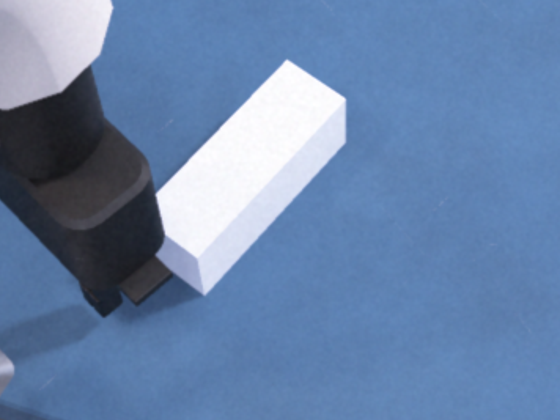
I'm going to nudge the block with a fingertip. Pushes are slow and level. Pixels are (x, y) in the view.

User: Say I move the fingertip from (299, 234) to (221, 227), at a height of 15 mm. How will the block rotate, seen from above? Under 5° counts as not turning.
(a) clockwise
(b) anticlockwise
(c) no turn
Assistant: a
